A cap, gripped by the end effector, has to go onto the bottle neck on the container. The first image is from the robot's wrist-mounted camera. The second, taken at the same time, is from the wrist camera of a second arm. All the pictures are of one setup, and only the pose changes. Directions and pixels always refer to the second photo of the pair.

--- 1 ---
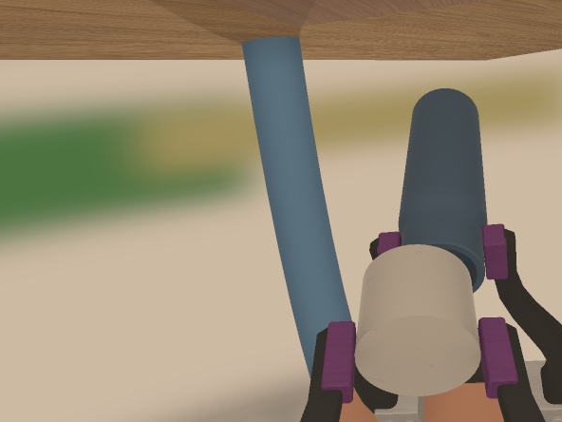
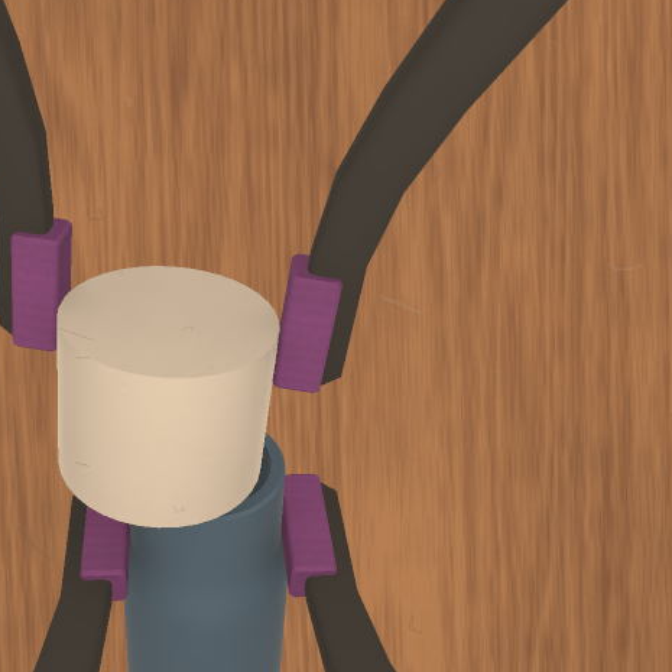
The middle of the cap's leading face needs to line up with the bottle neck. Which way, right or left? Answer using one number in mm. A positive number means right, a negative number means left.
6.5
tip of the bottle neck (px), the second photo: (206, 460)
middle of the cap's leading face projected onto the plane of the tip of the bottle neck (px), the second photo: (160, 466)

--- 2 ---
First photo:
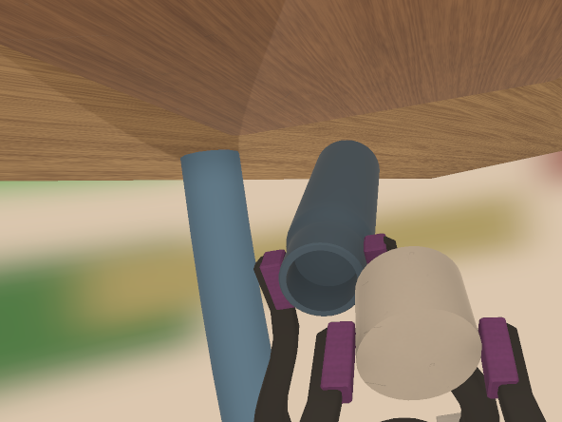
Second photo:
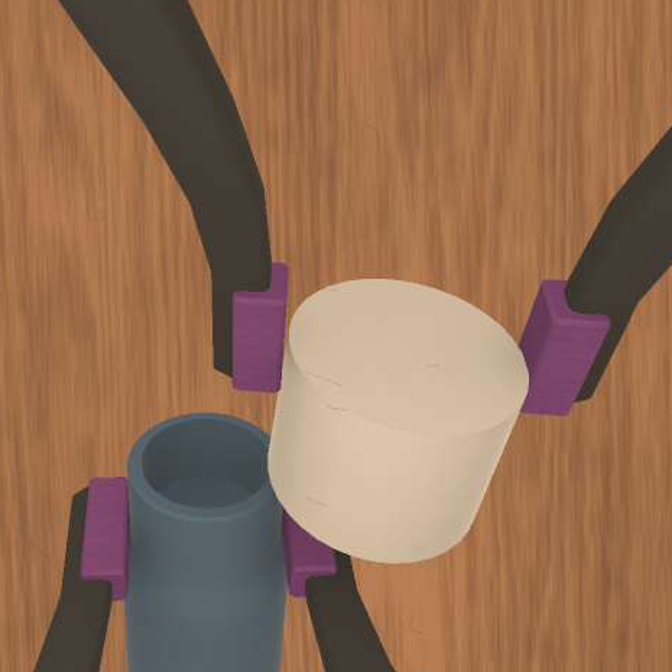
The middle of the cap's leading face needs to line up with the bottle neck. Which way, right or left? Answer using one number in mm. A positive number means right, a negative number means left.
-22.7
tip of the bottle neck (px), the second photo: (206, 460)
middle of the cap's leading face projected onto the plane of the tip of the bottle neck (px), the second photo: (368, 484)

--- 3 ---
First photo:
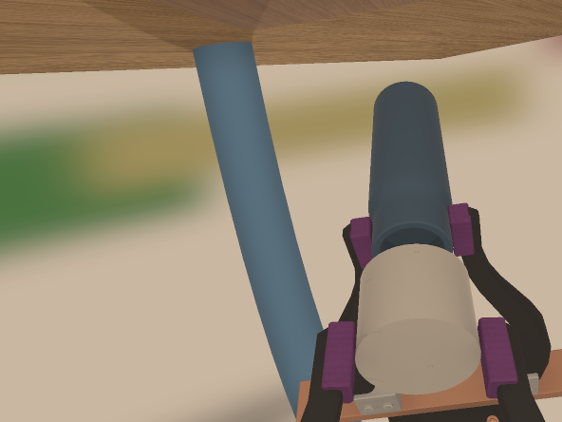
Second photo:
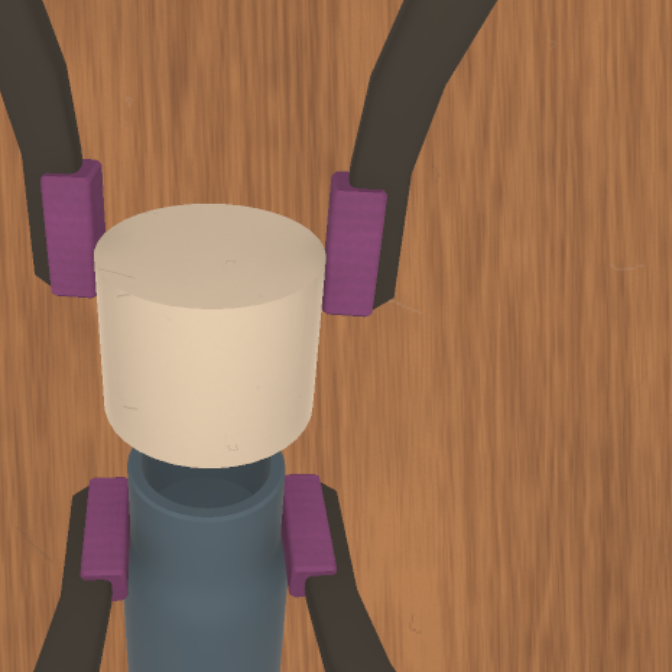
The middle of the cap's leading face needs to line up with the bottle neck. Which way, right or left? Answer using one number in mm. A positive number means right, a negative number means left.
-0.2
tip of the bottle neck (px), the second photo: (206, 460)
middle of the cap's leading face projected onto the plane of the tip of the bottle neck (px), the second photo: (207, 460)

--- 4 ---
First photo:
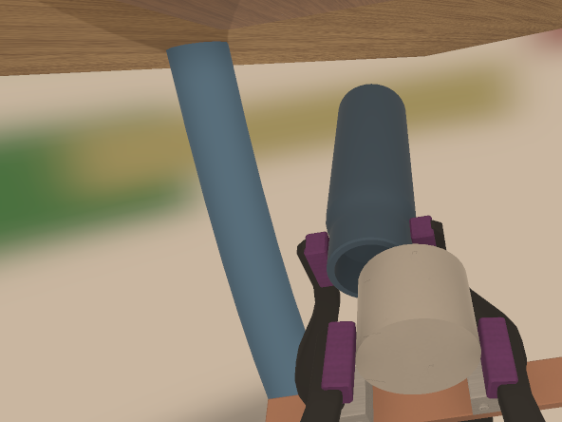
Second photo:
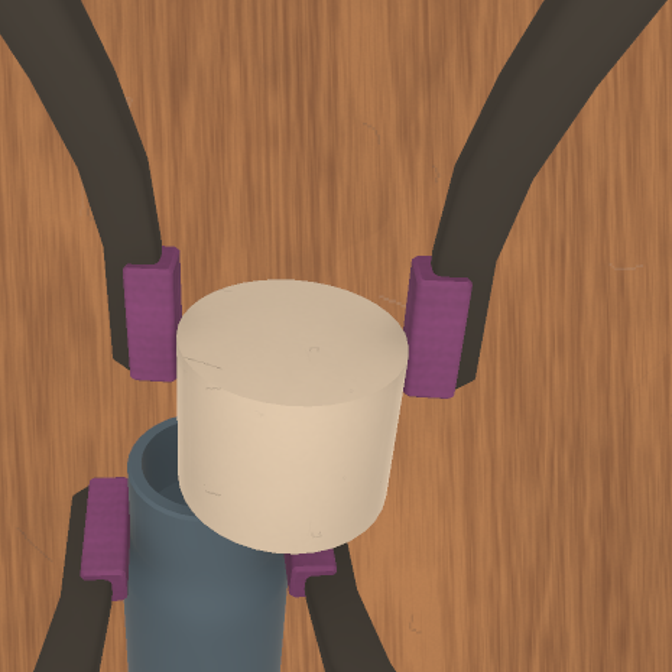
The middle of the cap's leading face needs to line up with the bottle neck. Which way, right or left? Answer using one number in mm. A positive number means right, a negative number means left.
-10.5
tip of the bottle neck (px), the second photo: (206, 460)
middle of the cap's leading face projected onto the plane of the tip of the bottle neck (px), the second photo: (280, 483)

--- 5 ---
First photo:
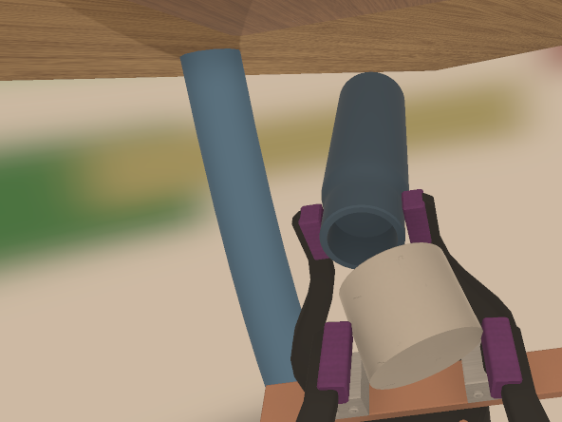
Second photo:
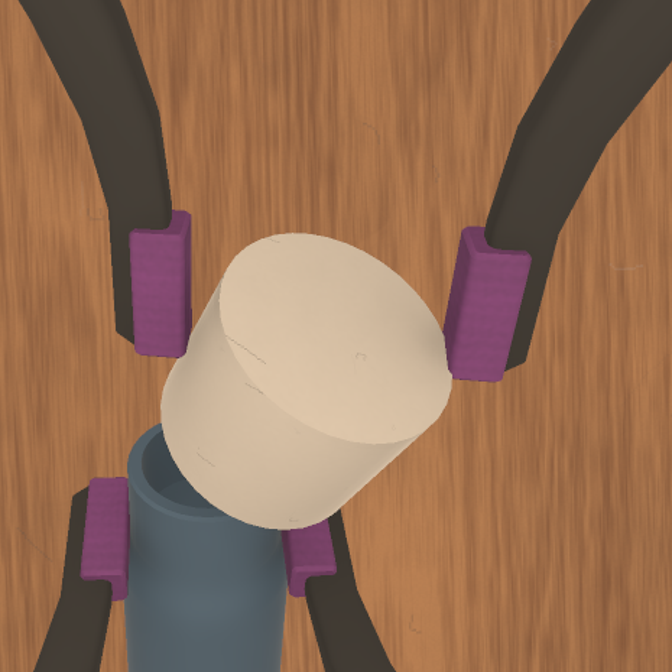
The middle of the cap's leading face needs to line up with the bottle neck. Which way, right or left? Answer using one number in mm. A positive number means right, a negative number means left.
-7.5
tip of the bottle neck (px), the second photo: (206, 460)
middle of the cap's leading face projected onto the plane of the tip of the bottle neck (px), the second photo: (259, 482)

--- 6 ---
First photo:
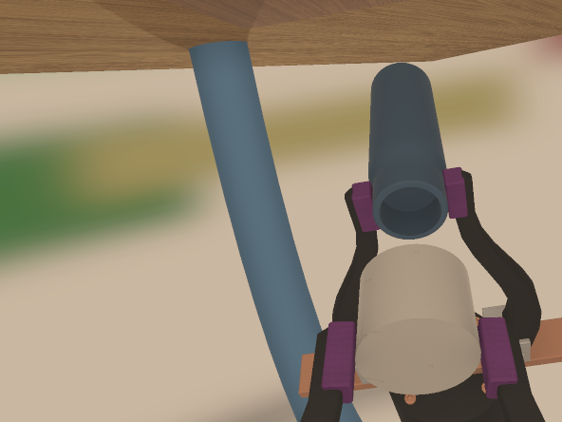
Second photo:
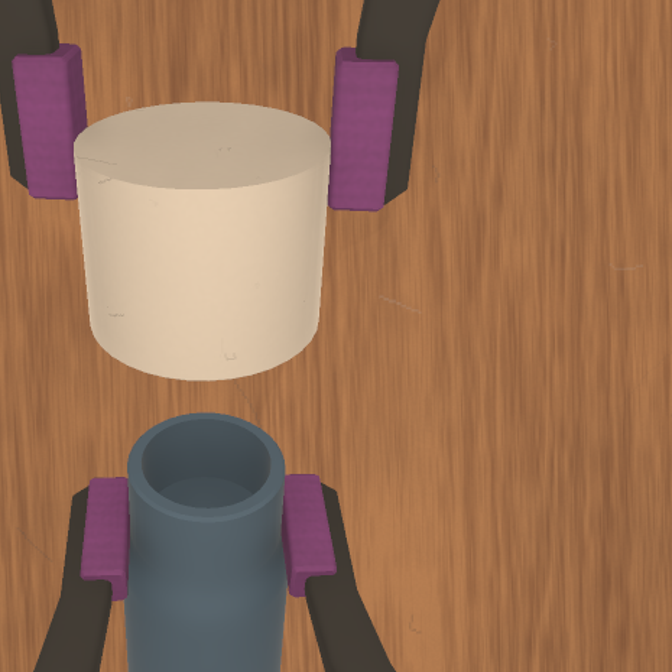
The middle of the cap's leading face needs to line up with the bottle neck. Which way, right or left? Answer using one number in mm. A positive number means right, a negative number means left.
0.5
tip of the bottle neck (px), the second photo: (206, 460)
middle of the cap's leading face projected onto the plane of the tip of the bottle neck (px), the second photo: (202, 472)
